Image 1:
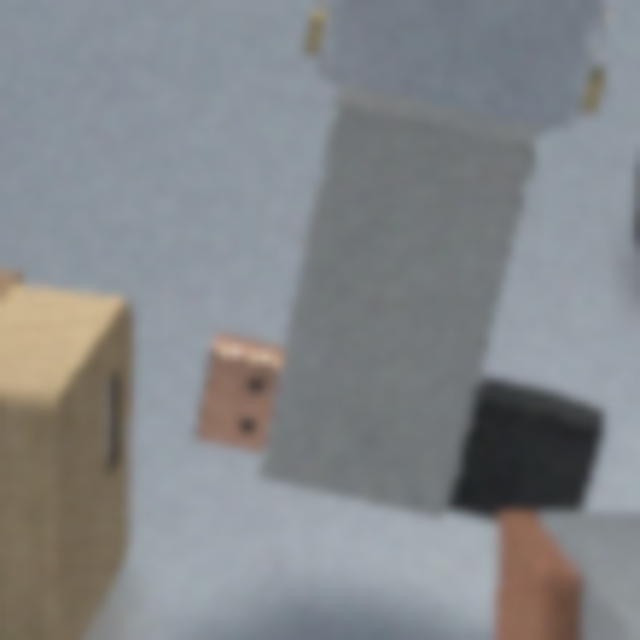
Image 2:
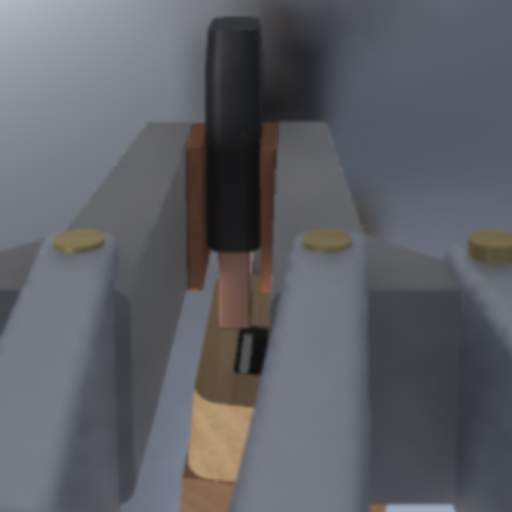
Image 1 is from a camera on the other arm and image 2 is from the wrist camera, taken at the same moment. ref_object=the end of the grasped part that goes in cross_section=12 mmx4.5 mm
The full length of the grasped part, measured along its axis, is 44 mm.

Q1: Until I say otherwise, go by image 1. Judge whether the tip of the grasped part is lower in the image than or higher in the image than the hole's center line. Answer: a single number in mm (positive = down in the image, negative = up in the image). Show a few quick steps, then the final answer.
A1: Leading end at [204, 385], hole at [113, 423]
Gap along the axis ≈ 9.9 mm
Pushed straight in, it lands at [120, 373]
Its miss has a component of 49.8 px up in the image
Scale that way ≈ 8.82 px/mm
Offset = 49.8 / 8.82 = 5.6 mm
Answer: -5.6
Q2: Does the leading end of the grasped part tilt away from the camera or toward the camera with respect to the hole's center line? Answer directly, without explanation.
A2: toward
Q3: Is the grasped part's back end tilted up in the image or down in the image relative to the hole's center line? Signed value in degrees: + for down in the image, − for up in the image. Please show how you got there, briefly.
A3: Leading end at [204, 385]
30 mm back along its center line: [468, 444]
If it were straight, that would be at [471, 420]
The difference has a component of 24.0 px down in the image
At about 9.09 px/mm, that's 24.0 / 9.09 = 2.6 mm
Its back end leans asin(2.6 / 30) = 5° that way, so its leading end points up in the image
Answer: 5
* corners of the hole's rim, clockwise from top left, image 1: [119, 365], [119, 461], [107, 481], [107, 383]
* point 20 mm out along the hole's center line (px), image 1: [285, 447]
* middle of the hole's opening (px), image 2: [252, 349]
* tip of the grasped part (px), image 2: [236, 311]
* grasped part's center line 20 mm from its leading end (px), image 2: [235, 182]
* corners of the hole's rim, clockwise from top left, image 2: [240, 324], [269, 327], [265, 376], [232, 372]
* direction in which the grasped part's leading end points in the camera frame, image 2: [0.00, 0.99, 0.13]
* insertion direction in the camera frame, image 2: [-0.10, 0.95, 0.29]
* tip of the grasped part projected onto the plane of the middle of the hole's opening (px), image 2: [231, 367]
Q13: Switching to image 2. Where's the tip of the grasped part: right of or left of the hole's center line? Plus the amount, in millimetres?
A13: 2.9 mm left
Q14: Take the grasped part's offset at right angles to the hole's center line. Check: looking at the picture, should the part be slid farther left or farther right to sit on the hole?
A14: Farther right
